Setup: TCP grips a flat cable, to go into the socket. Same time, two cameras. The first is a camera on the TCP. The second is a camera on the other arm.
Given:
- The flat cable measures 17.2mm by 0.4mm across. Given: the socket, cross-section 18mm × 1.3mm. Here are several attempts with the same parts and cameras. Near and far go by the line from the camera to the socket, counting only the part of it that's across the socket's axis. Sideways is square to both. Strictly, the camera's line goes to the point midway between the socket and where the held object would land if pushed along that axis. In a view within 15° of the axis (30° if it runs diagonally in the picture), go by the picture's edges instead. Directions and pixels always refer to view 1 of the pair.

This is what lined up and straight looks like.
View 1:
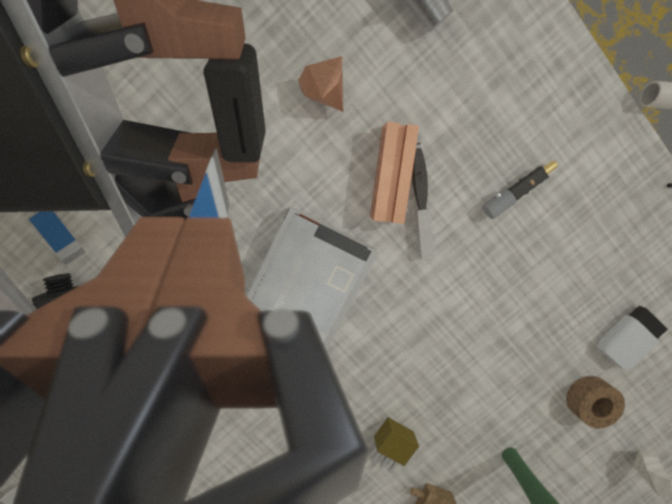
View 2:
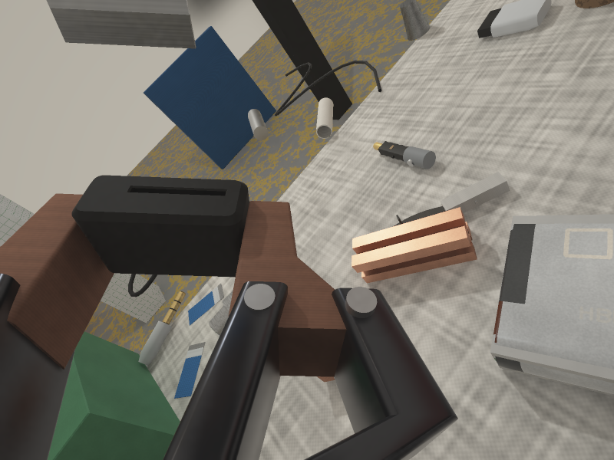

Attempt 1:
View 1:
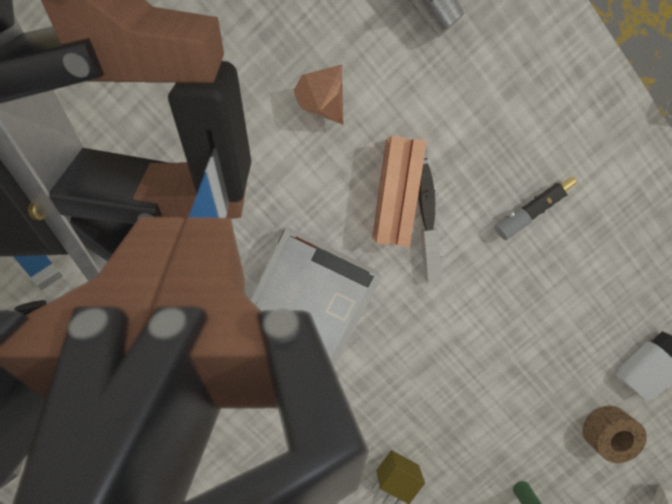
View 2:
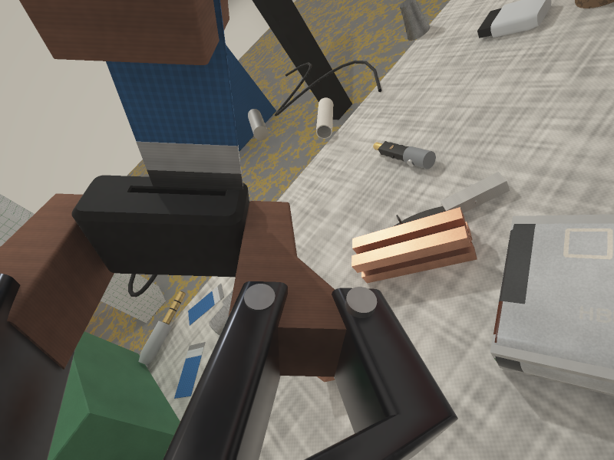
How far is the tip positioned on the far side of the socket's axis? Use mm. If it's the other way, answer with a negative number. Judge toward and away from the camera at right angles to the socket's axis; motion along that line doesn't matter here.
3.0
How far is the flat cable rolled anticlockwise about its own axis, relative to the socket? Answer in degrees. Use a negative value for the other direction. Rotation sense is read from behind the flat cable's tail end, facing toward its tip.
0.0
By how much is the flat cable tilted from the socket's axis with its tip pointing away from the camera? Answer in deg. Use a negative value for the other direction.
-0.2
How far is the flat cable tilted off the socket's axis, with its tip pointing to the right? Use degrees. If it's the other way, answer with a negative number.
-0.1
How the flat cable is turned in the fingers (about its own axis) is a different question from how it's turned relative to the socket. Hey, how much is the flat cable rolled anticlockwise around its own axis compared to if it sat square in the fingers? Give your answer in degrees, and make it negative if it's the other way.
0.0
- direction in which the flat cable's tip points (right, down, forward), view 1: [-0.02, -0.73, 0.69]

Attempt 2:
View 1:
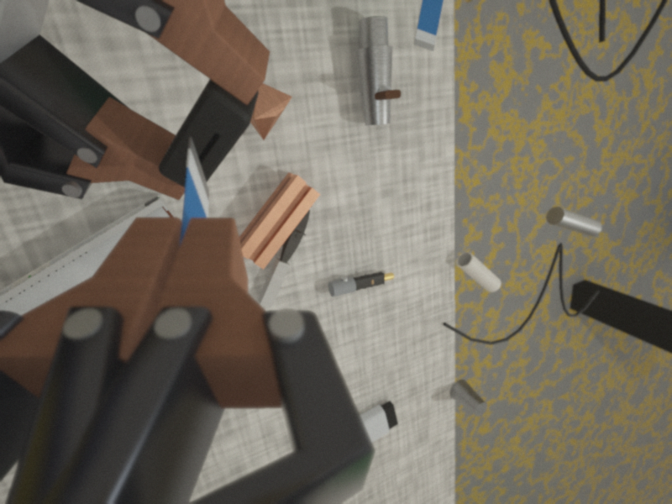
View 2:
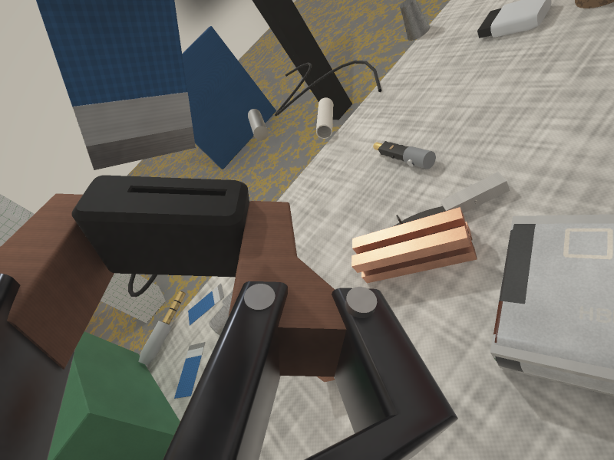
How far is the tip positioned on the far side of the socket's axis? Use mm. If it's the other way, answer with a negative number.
-3.3
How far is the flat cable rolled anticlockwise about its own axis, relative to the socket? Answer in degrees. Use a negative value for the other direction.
39.5
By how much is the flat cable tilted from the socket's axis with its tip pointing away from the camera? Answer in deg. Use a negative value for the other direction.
-2.9
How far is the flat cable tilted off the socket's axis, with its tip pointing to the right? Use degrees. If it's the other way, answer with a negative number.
-11.6
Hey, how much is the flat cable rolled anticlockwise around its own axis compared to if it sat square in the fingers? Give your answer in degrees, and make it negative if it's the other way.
-0.6
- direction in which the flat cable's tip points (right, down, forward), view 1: [-0.16, -0.81, 0.57]

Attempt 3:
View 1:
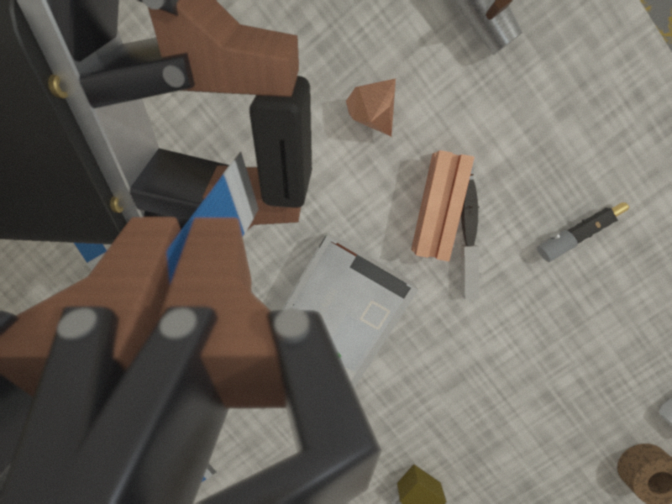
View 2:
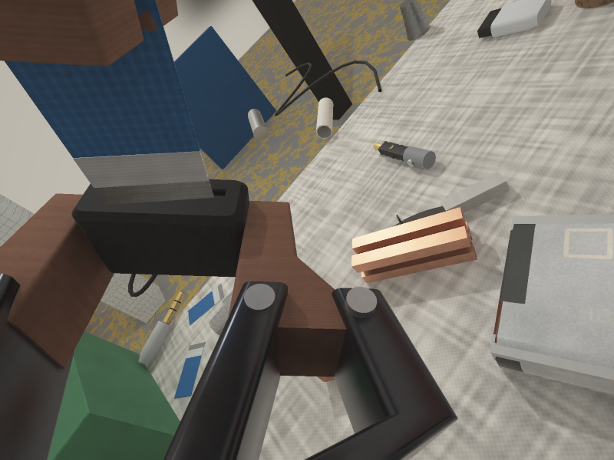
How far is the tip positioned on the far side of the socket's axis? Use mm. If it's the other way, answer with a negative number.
3.4
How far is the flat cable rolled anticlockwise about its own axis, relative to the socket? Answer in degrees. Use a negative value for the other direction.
7.3
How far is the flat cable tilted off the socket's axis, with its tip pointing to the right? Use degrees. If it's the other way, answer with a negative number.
6.2
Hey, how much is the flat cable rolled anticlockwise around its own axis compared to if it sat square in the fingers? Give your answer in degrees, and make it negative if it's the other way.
7.2
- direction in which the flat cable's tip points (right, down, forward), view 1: [0.20, -0.69, 0.70]
